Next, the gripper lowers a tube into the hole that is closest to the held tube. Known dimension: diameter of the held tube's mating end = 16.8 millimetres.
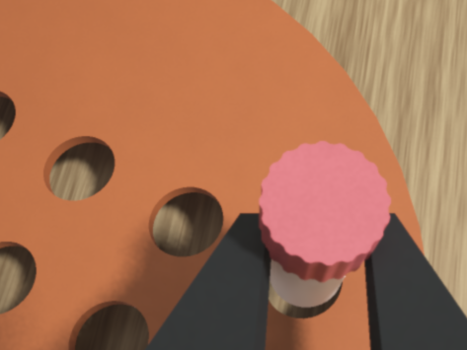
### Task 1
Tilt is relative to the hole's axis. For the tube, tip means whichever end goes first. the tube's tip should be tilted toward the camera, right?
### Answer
yes
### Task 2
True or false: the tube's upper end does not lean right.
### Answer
false
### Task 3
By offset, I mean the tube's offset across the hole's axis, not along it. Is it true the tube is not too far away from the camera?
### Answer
Yes
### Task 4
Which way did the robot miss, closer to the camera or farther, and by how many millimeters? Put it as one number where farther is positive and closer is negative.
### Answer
-1 mm
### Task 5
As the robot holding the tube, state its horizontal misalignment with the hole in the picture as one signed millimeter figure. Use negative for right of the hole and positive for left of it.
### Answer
-1 mm
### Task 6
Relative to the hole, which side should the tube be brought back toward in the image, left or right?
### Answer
Left
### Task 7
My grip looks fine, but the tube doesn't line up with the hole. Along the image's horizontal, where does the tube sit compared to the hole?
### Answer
To the right of it.
